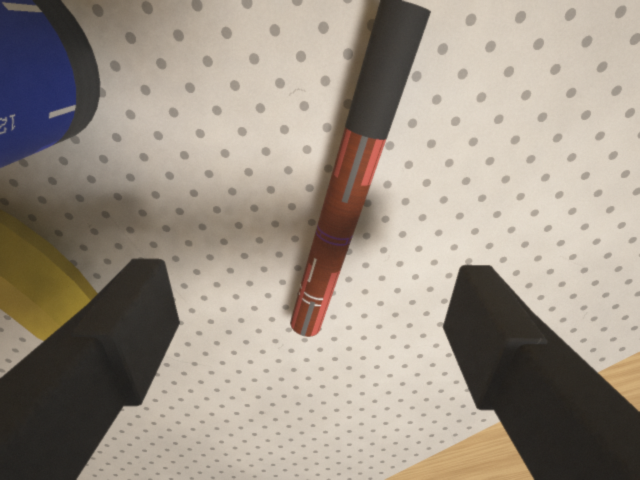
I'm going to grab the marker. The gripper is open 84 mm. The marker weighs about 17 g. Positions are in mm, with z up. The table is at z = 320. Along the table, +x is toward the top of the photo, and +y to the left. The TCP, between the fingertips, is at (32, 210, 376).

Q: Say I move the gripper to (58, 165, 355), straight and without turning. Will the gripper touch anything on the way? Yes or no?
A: No

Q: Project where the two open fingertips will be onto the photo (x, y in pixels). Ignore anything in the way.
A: (321, 186) and (583, 192)

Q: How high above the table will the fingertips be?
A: 35 mm

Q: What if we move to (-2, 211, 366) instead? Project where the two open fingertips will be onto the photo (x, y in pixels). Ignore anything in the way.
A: (200, 347) and (420, 350)

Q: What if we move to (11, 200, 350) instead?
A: (233, 291) and (442, 295)
